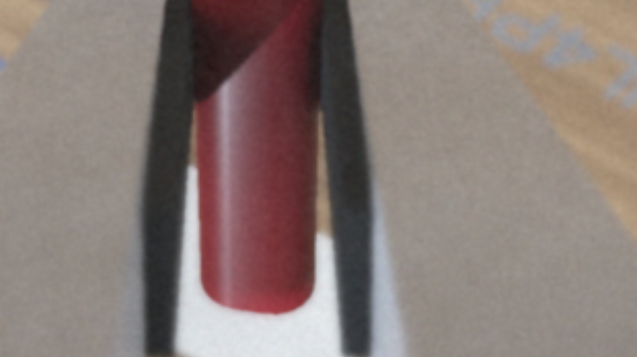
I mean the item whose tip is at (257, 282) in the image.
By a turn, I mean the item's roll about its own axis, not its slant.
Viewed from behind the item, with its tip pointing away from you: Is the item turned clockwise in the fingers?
Yes
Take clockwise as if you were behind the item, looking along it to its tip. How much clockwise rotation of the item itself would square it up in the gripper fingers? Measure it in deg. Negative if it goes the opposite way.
-12
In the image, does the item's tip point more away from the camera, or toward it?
Away
